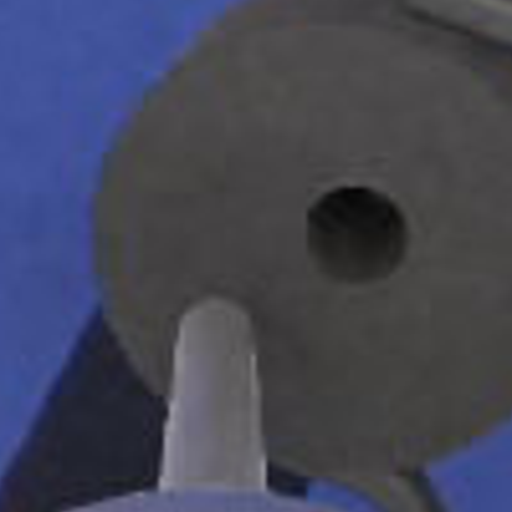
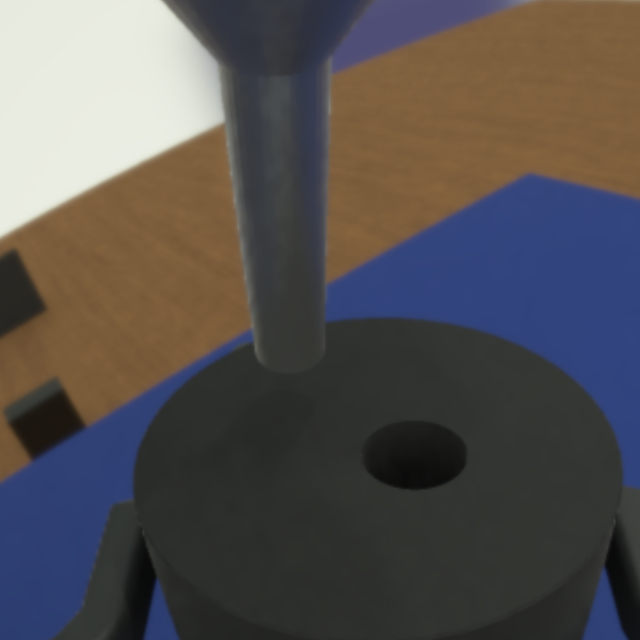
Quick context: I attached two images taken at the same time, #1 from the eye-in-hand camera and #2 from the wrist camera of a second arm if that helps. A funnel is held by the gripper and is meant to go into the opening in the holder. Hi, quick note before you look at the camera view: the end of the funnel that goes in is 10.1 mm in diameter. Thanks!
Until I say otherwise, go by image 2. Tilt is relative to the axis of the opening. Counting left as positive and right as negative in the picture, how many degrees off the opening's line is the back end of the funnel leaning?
-2°
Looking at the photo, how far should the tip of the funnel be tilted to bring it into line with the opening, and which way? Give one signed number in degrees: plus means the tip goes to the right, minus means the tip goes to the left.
2°
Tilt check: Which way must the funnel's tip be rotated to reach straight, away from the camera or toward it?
The tip must be rotated 11° toward the camera.
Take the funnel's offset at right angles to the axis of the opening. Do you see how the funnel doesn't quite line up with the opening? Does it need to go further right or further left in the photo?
It needs to go further right.
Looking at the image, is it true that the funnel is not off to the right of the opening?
Yes
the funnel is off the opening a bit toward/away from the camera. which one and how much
away, 11.3 mm
